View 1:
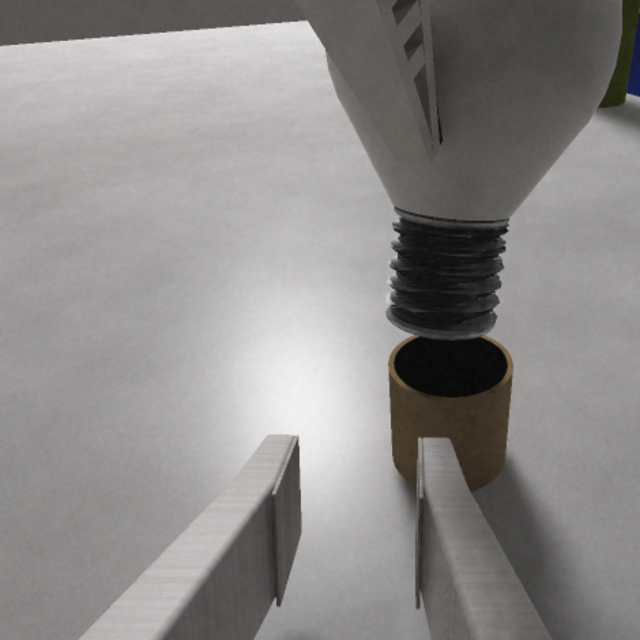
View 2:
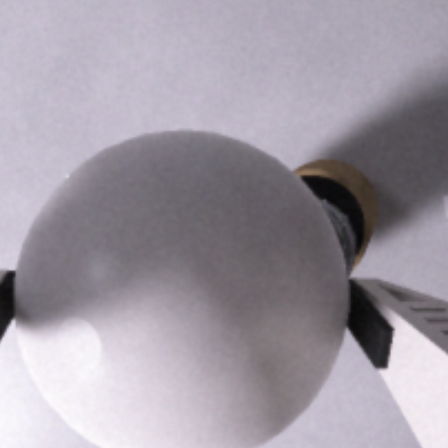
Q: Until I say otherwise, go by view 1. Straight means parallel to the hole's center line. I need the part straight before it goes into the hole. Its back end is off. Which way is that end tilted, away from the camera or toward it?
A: Away from the camera.

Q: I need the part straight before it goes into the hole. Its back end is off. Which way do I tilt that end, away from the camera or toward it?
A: Toward the camera.

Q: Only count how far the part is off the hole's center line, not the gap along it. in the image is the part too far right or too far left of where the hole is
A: too far left

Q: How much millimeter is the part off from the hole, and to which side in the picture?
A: 2.6 mm to the left

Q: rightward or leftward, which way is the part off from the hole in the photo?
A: leftward

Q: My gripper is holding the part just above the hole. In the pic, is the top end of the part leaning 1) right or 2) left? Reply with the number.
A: 1
